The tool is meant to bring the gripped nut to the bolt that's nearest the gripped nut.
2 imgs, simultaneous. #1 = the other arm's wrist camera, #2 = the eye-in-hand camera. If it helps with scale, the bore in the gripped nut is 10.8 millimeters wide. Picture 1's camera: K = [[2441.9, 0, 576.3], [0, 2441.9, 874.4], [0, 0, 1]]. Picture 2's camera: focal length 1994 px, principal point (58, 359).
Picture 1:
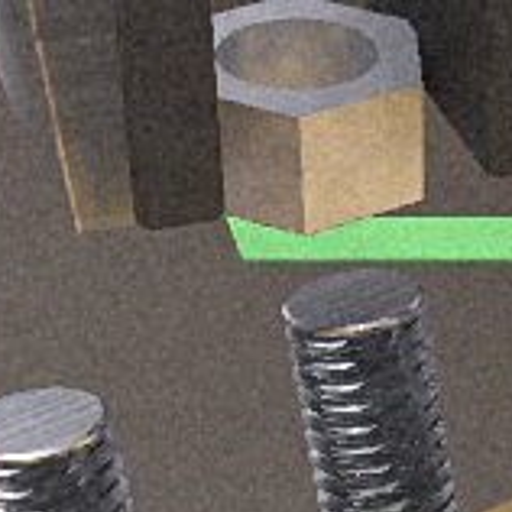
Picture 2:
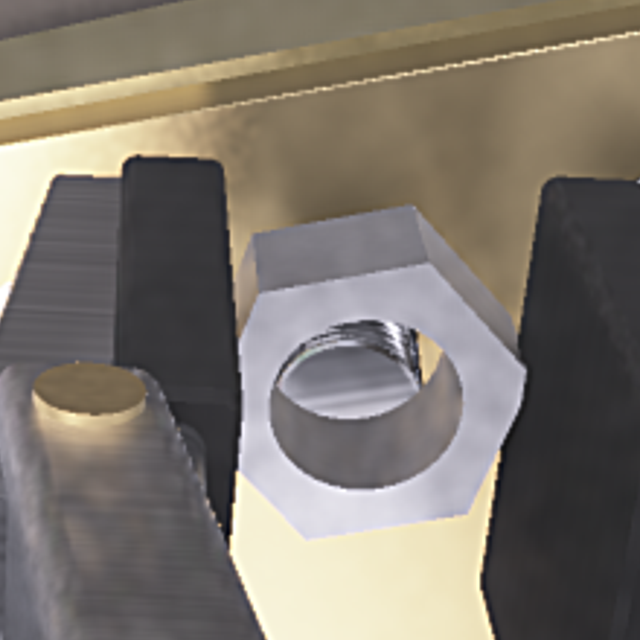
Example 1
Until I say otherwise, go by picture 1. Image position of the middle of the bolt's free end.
(352, 297)
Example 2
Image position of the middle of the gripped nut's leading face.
(302, 172)
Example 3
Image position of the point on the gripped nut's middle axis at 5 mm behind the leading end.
(299, 103)
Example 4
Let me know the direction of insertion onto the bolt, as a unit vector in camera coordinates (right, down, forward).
[0.10, 0.79, 0.61]
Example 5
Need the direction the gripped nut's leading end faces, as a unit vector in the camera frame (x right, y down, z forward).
[-0.04, 0.73, 0.69]
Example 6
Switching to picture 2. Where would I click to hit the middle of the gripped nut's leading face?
(352, 339)
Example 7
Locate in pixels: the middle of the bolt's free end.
(347, 413)
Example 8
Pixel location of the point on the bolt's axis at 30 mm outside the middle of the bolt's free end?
(349, 619)
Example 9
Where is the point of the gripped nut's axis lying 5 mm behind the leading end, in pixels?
(360, 378)
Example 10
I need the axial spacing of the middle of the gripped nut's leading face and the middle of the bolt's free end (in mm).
6.6
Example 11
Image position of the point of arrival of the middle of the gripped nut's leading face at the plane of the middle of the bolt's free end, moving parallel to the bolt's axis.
(351, 307)
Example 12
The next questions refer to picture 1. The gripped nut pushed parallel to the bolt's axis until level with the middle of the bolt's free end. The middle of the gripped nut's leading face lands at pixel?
(318, 262)
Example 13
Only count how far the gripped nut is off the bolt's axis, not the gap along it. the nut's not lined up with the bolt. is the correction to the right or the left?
to the right
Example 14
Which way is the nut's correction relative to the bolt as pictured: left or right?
Right
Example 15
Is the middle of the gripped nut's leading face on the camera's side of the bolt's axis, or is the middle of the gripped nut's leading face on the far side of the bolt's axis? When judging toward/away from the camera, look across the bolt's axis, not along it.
Far side
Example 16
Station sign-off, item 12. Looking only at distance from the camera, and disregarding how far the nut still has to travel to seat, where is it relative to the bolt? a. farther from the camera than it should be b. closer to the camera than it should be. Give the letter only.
a
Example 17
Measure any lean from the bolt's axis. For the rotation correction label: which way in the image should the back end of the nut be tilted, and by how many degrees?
Left, 7°
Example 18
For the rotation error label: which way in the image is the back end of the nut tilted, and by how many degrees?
Right, 7°
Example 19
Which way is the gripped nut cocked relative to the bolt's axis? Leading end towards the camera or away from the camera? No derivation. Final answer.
Away
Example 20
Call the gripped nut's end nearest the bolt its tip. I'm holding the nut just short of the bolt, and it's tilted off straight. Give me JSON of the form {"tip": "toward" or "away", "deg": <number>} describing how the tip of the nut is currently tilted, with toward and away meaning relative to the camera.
{"tip": "away", "deg": 7}
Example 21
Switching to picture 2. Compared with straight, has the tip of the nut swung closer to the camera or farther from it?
closer
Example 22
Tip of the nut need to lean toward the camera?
No
